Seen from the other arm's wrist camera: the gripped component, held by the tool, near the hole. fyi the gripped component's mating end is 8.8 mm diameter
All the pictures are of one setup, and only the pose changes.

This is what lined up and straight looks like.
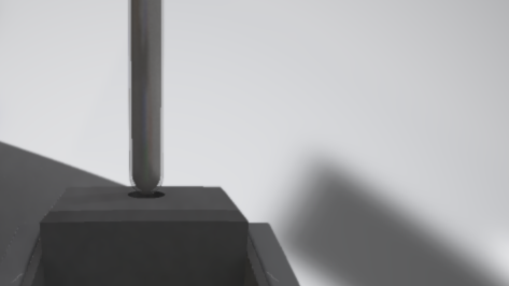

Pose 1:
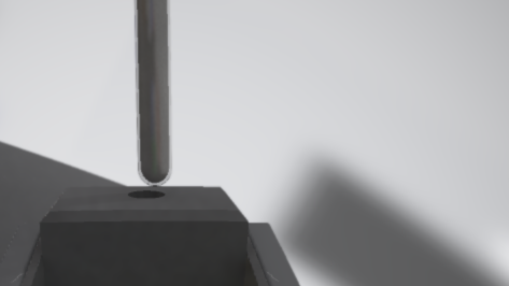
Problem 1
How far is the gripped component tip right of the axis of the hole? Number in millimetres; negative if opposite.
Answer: 2.3

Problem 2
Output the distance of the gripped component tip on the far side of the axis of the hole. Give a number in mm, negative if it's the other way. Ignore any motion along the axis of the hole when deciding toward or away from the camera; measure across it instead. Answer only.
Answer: -0.5

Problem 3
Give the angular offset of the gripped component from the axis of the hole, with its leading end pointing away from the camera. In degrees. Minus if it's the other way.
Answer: 0

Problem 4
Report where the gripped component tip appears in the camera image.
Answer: (155, 185)

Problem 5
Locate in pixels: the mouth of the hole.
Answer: (146, 194)

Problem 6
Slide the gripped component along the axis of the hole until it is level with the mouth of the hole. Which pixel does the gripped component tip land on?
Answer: (155, 194)

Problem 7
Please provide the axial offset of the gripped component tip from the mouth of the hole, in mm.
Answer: 2.4

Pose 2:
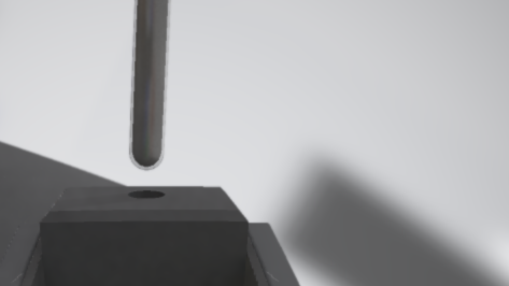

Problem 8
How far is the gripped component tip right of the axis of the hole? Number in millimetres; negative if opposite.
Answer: -0.1

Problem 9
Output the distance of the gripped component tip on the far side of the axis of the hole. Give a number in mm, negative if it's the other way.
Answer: -2.0

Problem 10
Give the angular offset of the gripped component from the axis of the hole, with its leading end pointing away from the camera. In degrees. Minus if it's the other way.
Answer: 1

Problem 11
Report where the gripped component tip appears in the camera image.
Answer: (146, 169)

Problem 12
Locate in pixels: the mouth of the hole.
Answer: (146, 194)

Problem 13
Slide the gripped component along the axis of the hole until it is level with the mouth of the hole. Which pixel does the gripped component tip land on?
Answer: (146, 196)

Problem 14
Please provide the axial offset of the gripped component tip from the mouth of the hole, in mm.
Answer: 6.9

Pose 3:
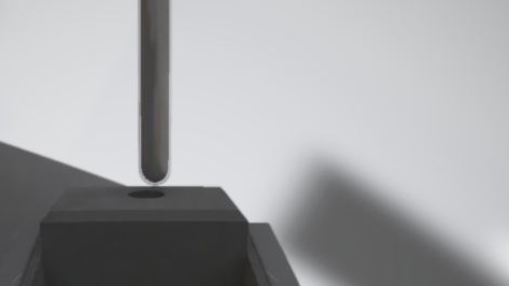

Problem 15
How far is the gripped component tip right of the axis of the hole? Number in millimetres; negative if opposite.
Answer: 2.2

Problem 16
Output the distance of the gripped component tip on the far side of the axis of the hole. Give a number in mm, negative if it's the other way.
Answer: 6.0

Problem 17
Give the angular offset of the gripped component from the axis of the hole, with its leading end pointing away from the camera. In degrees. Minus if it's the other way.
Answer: 0

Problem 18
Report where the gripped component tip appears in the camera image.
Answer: (154, 184)

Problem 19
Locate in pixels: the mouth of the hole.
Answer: (146, 194)

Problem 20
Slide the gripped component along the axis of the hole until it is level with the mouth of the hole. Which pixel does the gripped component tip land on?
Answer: (154, 189)

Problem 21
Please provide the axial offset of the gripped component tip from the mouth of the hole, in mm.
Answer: 1.3

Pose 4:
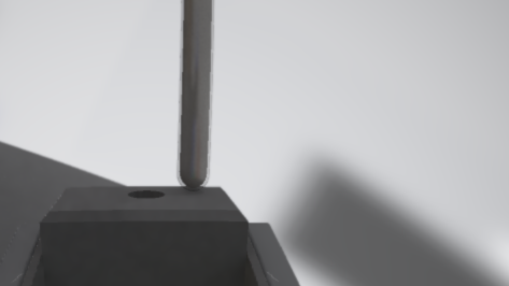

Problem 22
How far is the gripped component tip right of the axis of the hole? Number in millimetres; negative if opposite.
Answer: 12.3

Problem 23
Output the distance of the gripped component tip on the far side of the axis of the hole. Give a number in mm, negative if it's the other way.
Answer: 4.5

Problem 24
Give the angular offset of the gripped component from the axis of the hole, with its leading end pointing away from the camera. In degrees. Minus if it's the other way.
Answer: -4

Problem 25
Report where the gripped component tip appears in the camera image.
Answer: (192, 190)

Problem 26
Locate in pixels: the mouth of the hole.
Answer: (146, 194)

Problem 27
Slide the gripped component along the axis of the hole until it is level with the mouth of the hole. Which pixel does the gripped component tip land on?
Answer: (192, 191)

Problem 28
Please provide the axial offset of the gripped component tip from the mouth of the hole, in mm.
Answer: 0.2

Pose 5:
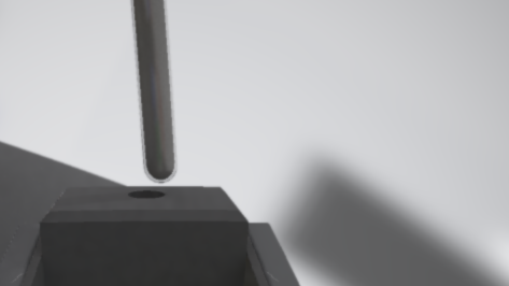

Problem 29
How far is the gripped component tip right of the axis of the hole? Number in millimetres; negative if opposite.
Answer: 4.0

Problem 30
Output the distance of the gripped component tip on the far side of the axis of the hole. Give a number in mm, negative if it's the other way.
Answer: 1.4

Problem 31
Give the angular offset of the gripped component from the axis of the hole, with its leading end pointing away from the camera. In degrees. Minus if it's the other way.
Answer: 2

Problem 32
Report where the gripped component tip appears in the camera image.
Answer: (161, 182)

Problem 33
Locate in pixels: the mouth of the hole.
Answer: (146, 194)

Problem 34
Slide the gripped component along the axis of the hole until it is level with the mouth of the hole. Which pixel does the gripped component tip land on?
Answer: (161, 193)

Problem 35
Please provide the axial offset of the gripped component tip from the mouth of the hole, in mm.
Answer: 2.9

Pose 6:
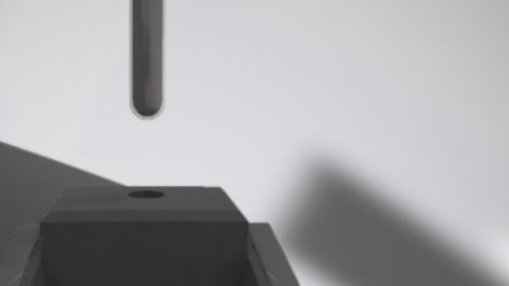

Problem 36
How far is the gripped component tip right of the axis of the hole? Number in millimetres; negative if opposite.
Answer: 0.3

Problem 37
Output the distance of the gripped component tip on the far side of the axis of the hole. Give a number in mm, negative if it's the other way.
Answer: -0.4

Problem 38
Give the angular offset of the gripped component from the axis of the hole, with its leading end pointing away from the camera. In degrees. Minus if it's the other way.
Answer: 0

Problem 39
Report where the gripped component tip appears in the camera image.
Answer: (147, 119)

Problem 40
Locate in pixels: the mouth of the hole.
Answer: (146, 194)

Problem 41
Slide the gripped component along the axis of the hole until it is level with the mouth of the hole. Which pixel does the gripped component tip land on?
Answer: (147, 194)

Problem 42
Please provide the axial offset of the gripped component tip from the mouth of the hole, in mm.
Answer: 19.6

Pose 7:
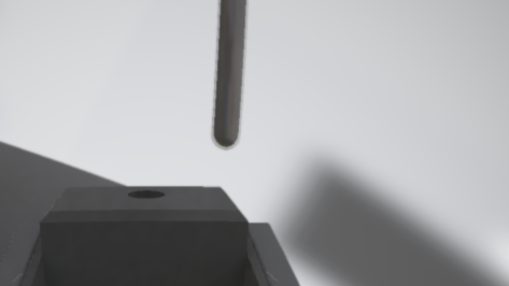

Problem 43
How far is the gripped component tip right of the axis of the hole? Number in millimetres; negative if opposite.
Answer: 21.7

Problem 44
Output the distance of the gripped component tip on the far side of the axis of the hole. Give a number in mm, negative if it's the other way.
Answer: 21.4

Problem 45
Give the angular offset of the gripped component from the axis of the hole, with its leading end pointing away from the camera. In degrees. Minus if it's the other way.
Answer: 1

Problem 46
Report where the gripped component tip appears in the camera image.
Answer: (224, 149)

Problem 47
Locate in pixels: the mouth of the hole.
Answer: (146, 194)

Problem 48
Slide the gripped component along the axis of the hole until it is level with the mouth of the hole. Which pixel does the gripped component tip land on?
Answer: (223, 181)

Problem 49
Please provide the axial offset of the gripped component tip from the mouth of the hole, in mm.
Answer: 9.9
